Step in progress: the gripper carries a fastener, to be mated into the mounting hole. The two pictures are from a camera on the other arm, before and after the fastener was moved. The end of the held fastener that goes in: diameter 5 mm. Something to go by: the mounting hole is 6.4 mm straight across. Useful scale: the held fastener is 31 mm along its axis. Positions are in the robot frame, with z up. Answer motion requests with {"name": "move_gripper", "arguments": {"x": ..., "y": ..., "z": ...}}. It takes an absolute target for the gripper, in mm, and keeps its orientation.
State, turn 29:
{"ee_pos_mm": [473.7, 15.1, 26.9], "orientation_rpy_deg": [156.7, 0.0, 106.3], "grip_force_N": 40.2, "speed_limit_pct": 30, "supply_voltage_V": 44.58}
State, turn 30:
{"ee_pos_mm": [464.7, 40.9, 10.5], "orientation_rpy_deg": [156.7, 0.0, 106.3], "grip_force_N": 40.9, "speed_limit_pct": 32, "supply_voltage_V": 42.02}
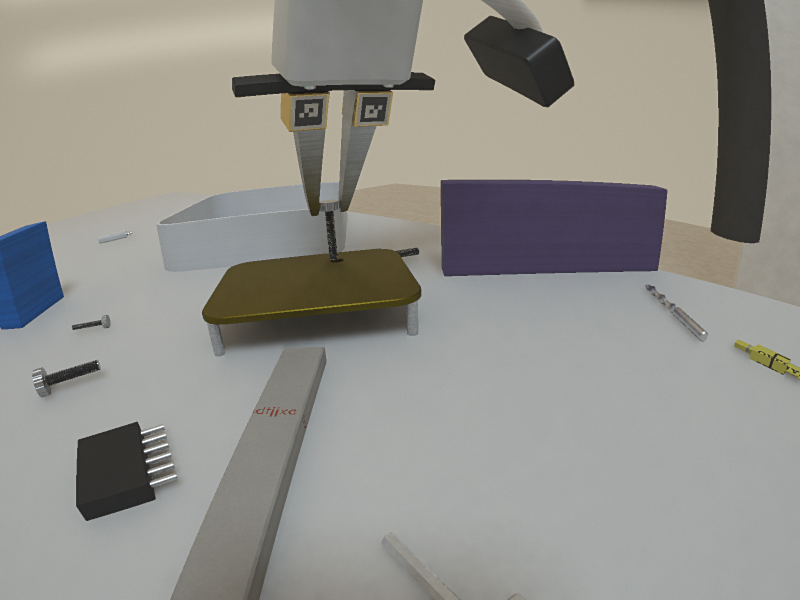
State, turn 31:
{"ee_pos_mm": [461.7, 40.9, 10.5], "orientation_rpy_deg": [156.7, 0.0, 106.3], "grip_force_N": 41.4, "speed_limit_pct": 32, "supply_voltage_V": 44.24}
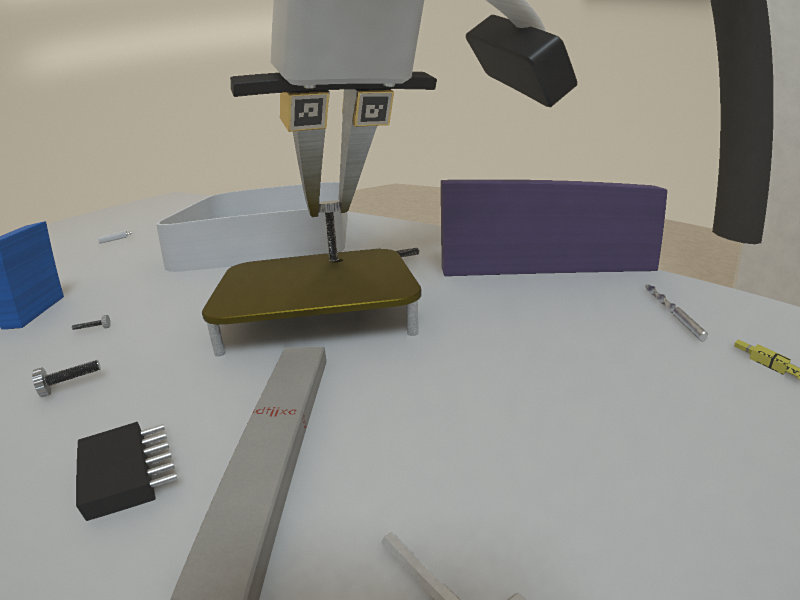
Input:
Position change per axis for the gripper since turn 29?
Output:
[-12.0, 25.8, -16.4]

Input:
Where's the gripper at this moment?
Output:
[461.7, 40.9, 10.5]

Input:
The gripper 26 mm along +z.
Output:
{"name": "move_gripper", "arguments": {"x": 461.7, "y": 40.9, "z": 36.5}}
